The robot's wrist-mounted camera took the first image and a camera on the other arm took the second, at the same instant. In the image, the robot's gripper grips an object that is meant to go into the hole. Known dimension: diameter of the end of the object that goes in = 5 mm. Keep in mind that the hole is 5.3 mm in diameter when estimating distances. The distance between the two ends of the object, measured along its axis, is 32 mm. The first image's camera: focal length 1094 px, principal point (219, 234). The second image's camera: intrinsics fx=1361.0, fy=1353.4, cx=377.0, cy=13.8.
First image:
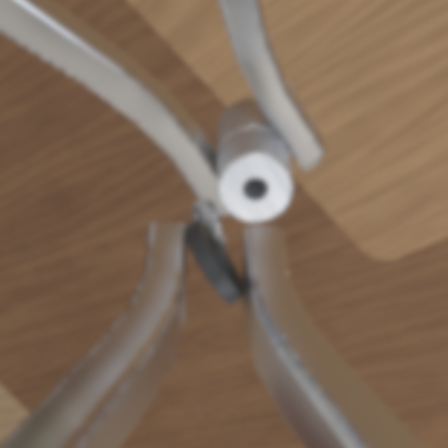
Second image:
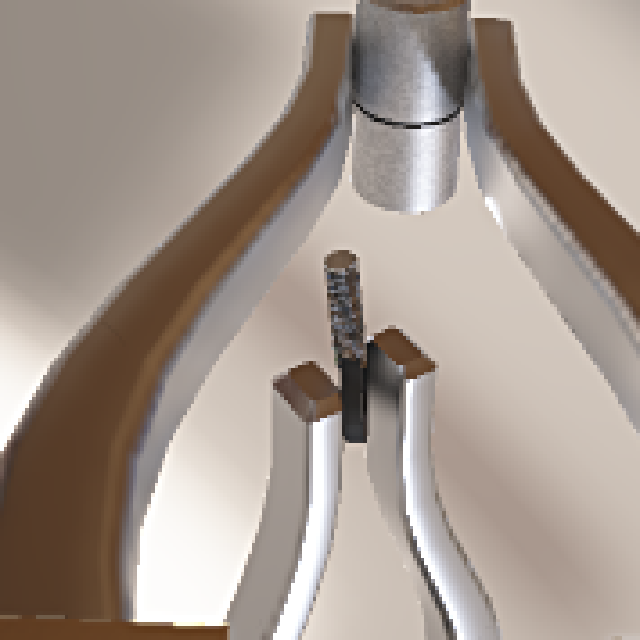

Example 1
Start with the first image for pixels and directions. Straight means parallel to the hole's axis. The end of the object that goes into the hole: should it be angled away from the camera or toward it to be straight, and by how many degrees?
Toward the camera, 4.1°
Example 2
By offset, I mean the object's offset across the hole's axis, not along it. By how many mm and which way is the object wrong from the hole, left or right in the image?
10 mm left
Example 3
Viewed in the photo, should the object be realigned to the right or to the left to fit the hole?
Right
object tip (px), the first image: (204, 210)
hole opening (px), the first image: (255, 189)
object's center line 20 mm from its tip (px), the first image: (212, 252)
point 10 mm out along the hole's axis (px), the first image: (257, 211)
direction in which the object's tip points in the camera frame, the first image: [-0.09, -0.39, 0.92]
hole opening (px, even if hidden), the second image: (404, 183)
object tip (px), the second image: (340, 259)
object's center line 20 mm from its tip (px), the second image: (352, 368)
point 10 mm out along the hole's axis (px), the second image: (401, 240)
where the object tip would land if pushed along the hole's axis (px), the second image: (342, 203)
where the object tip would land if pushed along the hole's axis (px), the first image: (204, 188)
